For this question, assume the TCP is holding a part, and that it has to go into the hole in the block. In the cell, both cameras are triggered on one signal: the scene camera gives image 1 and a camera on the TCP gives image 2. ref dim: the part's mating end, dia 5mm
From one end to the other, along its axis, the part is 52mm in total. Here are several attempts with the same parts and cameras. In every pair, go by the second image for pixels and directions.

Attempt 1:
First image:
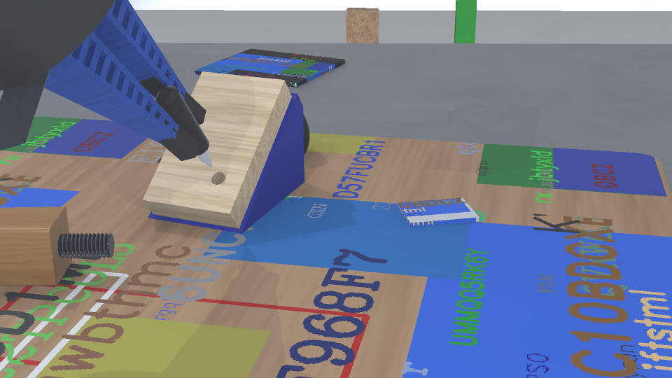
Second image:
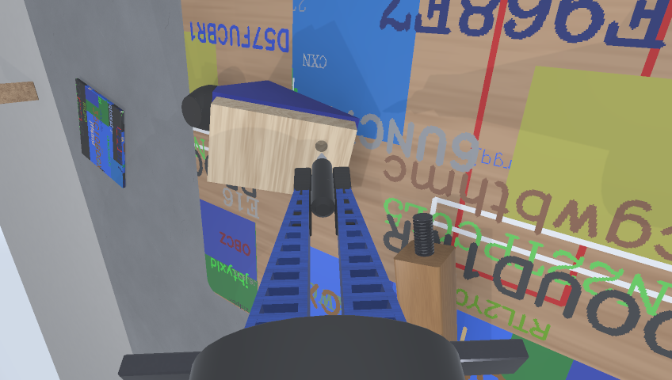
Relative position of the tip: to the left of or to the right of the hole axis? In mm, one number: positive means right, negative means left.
0.0

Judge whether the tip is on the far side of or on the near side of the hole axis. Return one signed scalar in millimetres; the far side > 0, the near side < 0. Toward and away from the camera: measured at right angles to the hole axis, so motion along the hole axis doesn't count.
0.0

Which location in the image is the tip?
[321, 153]

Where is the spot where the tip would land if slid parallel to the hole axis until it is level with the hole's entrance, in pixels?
[321, 146]

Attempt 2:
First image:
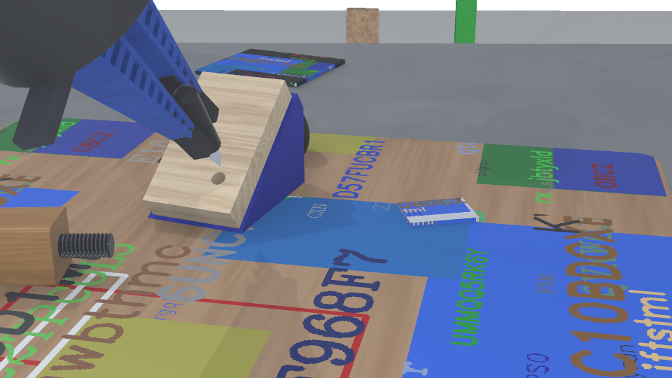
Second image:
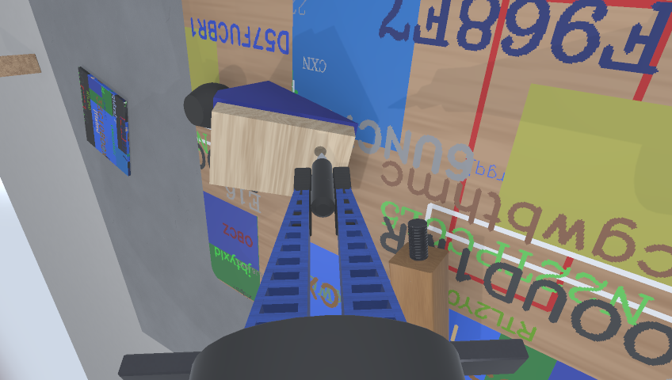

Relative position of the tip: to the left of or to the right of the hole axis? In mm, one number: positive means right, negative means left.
0.7

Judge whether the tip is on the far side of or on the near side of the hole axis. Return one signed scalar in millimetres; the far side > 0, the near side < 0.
-5.1

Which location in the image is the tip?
[321, 153]

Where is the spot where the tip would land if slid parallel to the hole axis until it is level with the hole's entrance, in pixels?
[321, 143]

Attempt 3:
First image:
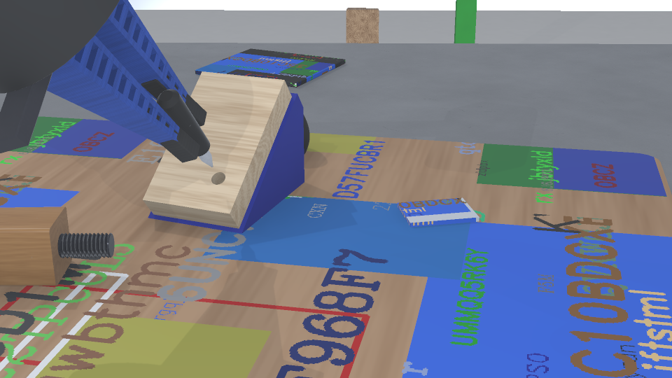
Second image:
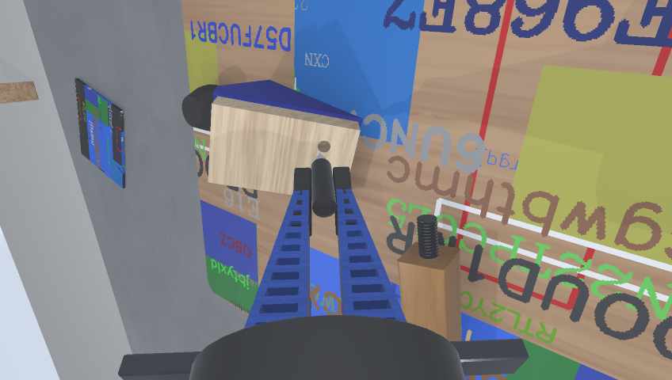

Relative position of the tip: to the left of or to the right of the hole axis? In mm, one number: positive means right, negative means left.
-2.1

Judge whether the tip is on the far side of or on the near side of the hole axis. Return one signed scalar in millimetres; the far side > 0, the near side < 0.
0.9

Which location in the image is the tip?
[320, 153]

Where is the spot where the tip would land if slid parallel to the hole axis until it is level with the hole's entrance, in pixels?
[319, 148]

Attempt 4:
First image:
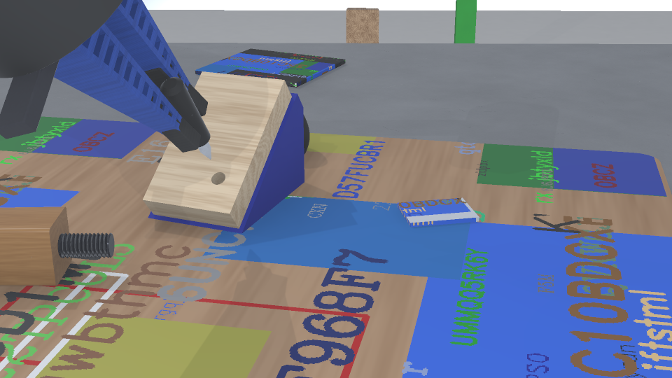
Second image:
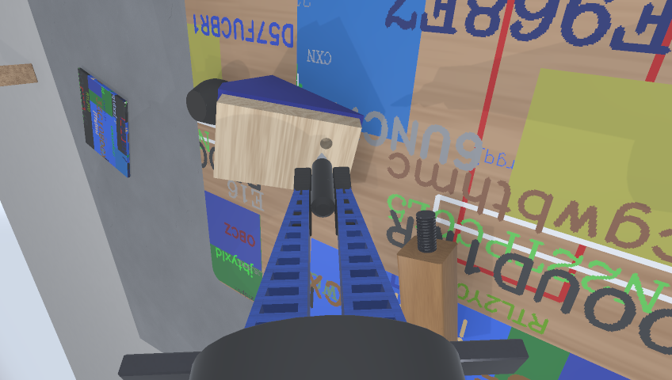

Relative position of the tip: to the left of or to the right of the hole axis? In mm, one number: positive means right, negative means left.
-2.5

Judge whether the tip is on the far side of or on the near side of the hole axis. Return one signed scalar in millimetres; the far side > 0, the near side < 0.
-0.2

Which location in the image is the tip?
[321, 153]

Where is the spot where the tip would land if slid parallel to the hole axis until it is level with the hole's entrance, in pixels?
[321, 143]
